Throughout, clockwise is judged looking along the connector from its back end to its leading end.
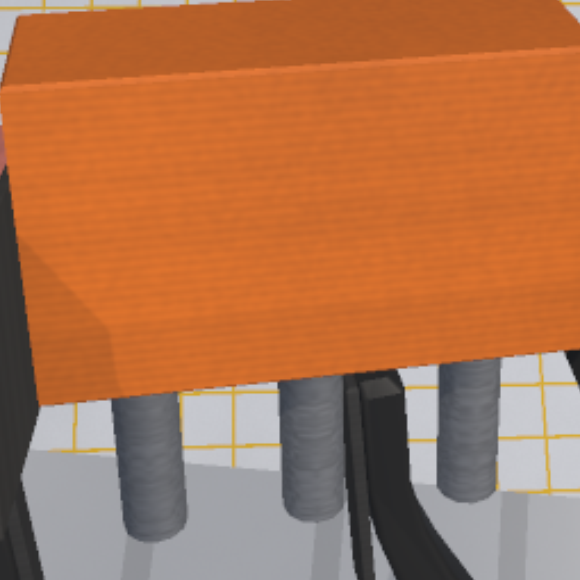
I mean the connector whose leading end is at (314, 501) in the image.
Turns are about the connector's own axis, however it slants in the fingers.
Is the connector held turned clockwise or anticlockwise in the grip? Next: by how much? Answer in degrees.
4.9° anticlockwise

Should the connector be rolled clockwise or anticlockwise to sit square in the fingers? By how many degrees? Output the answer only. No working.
4.9° clockwise

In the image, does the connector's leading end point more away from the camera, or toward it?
Away
